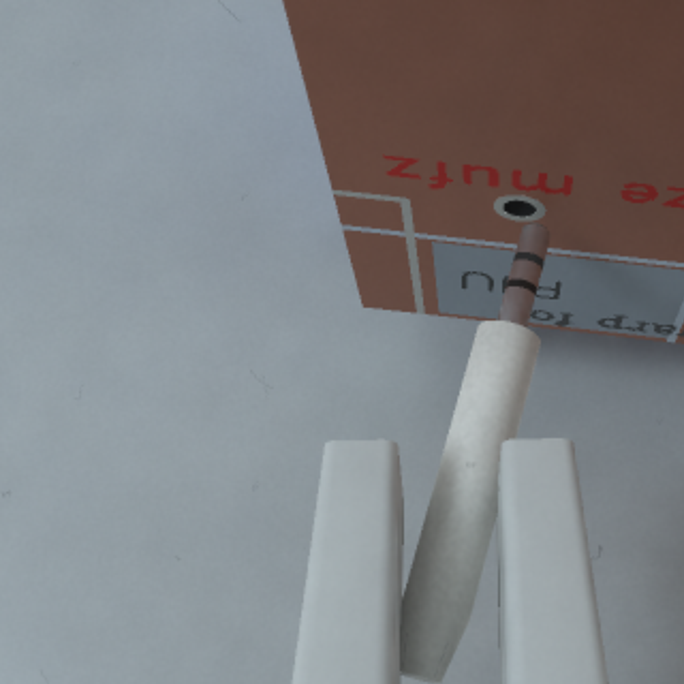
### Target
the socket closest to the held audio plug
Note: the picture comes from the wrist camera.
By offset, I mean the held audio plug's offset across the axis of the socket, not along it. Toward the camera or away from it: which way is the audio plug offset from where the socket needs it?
Away

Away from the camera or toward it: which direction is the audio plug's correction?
Toward the camera.

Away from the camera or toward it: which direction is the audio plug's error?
Away from the camera.

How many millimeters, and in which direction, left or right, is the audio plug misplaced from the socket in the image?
2 mm, right

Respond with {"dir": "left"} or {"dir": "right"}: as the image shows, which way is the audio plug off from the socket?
{"dir": "right"}

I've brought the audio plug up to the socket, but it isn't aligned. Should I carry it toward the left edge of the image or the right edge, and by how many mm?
The left edge, 2 mm

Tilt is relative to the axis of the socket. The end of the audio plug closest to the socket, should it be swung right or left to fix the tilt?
It should be swung left.
